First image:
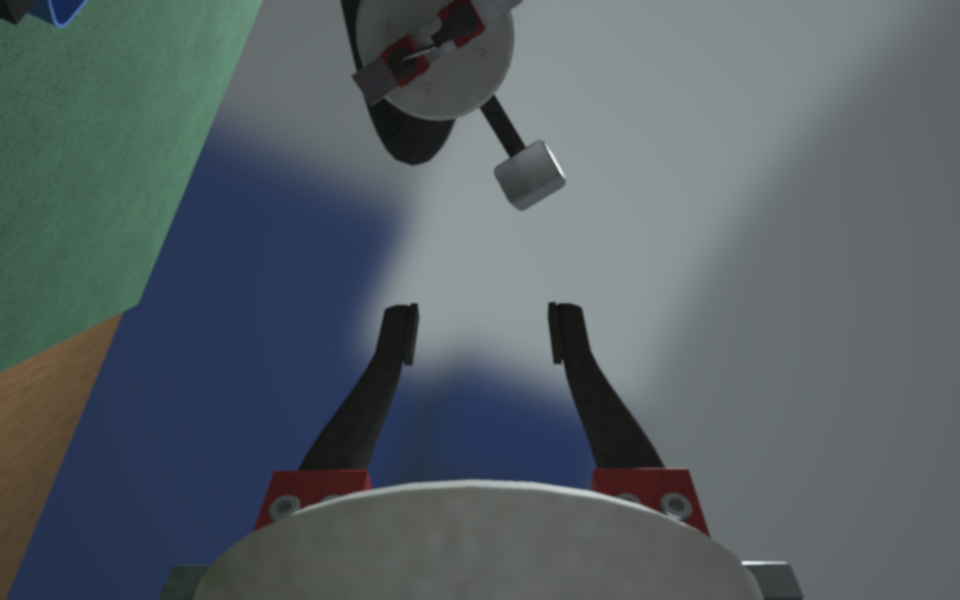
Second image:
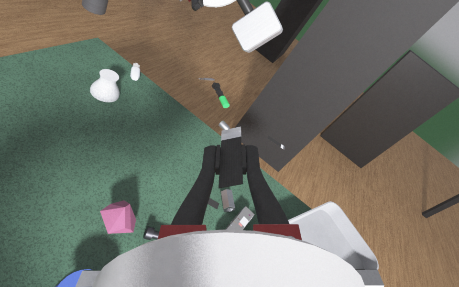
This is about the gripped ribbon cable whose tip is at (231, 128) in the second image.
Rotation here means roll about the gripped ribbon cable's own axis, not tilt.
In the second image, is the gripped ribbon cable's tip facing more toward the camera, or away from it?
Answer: away
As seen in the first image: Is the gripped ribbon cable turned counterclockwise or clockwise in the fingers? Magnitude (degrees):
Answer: 14° clockwise
